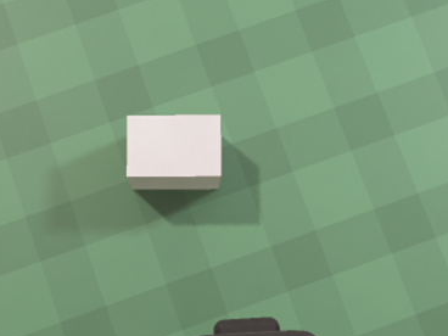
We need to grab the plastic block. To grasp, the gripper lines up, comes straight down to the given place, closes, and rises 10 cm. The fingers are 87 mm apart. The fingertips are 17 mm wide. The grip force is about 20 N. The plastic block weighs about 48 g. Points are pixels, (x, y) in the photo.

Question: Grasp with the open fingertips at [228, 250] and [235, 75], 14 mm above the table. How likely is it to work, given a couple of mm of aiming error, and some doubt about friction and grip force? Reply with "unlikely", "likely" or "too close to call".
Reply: too close to call
